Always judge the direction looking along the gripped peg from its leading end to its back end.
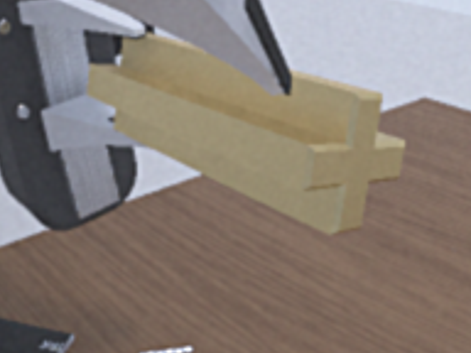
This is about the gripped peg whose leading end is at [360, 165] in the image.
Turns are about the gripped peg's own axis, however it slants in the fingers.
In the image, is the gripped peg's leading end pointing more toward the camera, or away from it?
toward

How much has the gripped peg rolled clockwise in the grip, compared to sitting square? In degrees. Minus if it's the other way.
19
